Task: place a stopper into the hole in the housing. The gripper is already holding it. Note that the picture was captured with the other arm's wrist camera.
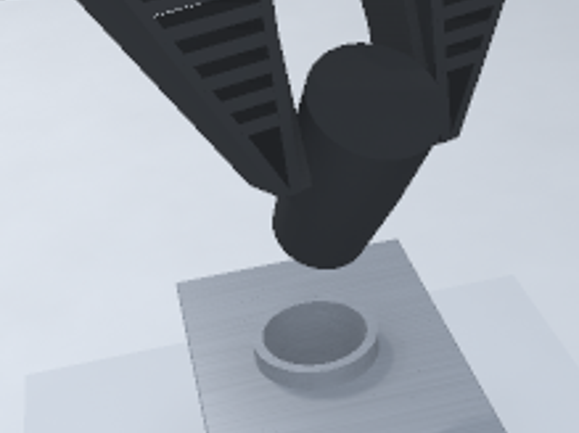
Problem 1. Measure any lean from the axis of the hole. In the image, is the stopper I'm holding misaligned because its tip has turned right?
No
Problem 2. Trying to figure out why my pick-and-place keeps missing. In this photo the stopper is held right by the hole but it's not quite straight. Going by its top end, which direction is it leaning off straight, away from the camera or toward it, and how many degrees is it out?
Toward the camera, 28°
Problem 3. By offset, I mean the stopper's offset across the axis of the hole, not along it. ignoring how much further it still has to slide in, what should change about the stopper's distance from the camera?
make it farther
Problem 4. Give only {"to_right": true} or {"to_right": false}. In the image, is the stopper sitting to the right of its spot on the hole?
{"to_right": true}
